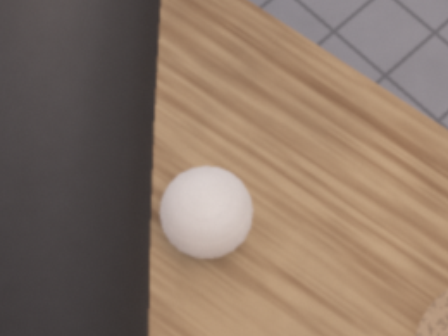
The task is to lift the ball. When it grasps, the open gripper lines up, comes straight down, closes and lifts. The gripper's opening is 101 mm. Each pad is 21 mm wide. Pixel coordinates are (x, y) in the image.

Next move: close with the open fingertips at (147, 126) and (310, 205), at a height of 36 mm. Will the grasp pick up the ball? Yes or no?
No
